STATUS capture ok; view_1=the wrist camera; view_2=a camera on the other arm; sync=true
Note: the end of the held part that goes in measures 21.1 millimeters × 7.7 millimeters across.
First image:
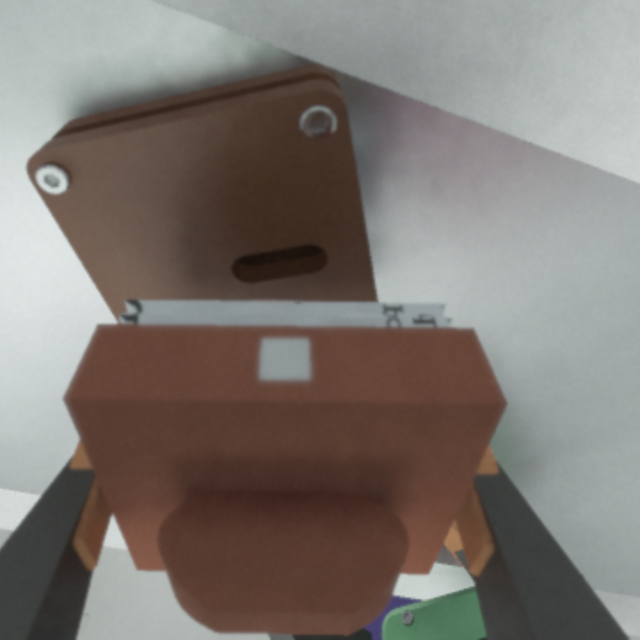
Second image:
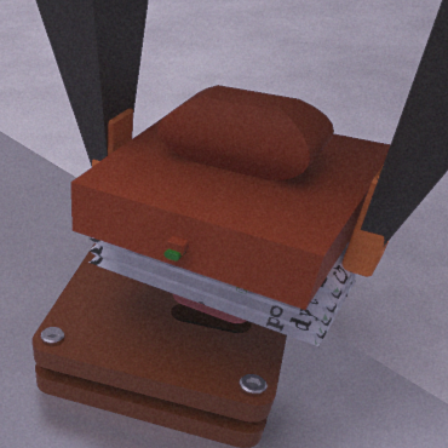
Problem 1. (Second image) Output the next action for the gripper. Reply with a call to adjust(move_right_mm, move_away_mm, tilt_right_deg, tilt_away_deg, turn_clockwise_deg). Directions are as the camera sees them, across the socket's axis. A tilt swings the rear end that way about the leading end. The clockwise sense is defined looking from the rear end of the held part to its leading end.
adjust(0.4, 5.9, 0, 0, -13)

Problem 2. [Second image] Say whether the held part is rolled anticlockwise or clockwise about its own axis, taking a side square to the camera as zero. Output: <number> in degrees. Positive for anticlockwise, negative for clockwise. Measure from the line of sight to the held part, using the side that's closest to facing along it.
-19

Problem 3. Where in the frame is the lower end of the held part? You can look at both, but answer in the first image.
(285, 312)

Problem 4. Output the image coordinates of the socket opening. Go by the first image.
(279, 264)

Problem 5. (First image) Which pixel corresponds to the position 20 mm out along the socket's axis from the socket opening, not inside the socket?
(277, 335)

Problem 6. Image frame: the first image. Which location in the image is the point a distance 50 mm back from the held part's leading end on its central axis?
(282, 623)

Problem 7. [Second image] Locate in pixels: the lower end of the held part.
(211, 305)

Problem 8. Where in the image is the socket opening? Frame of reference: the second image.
(210, 317)

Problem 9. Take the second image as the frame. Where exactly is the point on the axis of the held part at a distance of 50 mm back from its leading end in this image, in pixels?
(249, 98)

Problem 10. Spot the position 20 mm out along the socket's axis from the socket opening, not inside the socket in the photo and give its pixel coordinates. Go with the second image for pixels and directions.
(222, 255)

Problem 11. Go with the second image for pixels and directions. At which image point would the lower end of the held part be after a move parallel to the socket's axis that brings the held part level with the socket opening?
(206, 331)

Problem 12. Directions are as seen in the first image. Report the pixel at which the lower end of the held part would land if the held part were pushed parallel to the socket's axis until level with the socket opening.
(285, 284)
